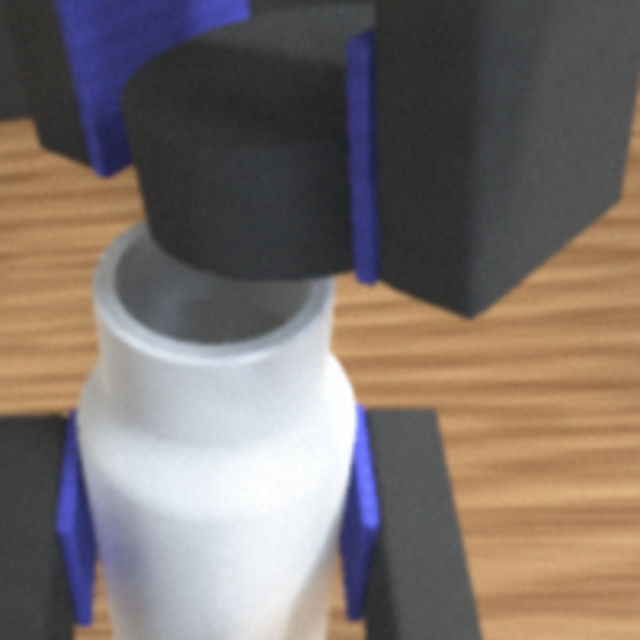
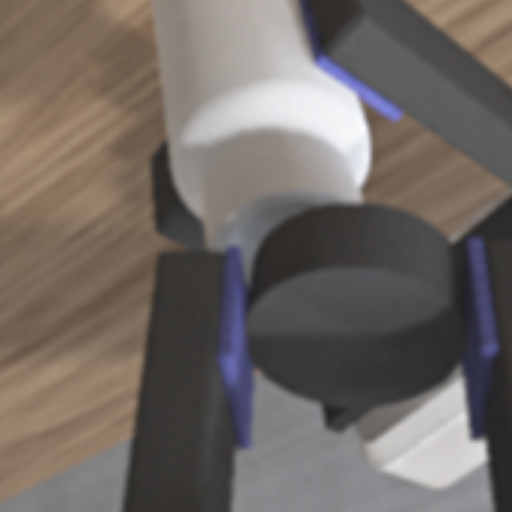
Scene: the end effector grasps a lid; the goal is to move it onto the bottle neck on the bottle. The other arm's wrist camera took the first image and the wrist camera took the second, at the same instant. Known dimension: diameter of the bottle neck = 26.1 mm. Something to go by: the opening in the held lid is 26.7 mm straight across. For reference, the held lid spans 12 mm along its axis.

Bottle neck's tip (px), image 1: (213, 275)
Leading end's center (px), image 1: (307, 196)
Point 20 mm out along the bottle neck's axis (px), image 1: (210, 106)
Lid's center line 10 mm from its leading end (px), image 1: (296, 94)
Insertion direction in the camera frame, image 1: [0.01, 0.62, 0.78]
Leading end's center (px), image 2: (357, 278)
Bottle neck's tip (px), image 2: (292, 251)
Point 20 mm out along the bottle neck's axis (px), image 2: (313, 350)
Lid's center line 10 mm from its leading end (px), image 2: (355, 330)
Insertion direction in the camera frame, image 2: [-0.20, -0.77, 0.60]
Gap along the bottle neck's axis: 0.012 m
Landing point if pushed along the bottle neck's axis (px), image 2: (342, 222)
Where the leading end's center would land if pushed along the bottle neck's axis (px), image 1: (301, 290)
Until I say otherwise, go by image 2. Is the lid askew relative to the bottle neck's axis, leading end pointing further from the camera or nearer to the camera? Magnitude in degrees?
Further, 2 degrees
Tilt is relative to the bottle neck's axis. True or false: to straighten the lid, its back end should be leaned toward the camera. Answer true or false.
false
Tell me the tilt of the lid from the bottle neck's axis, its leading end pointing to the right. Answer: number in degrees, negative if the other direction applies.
+13
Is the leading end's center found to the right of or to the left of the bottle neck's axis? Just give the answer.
Right
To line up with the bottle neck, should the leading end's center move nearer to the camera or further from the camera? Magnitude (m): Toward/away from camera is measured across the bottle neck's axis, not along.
Further, 0.004 m
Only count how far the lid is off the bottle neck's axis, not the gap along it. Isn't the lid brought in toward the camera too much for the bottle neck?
Yes
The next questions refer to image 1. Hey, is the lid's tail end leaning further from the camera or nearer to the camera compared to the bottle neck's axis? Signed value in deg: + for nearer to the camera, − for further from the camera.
-9
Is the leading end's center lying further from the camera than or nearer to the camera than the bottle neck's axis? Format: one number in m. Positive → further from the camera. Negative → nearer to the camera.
-0.002
